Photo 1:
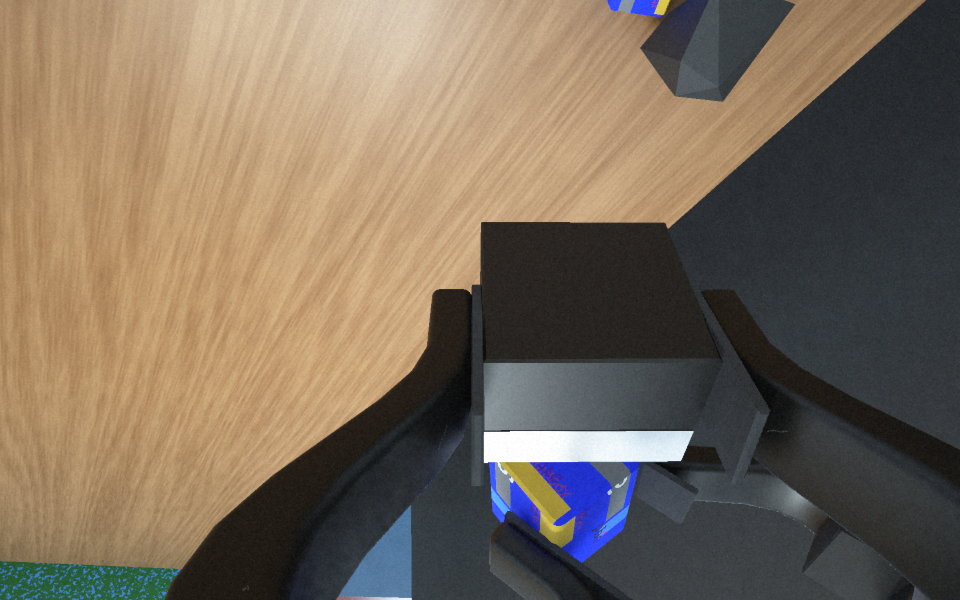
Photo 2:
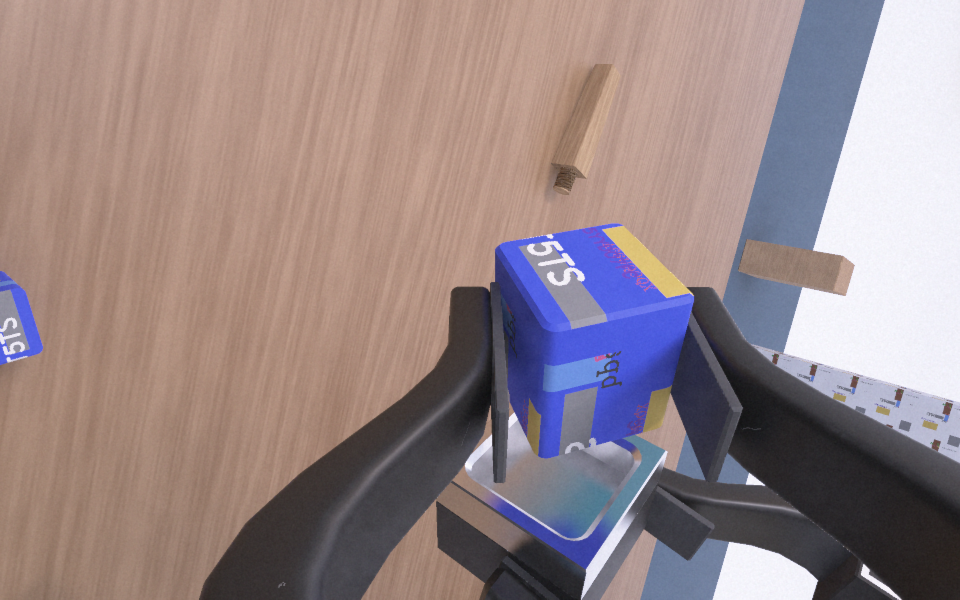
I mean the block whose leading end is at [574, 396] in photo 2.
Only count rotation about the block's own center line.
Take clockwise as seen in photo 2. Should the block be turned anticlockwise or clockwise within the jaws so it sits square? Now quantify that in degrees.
Clockwise, 16.6 degrees
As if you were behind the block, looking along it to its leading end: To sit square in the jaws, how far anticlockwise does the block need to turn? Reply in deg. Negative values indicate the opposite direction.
-16.6
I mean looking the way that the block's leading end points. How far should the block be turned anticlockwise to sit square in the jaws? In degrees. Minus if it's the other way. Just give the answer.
-16.6
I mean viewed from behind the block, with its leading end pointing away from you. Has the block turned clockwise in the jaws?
No
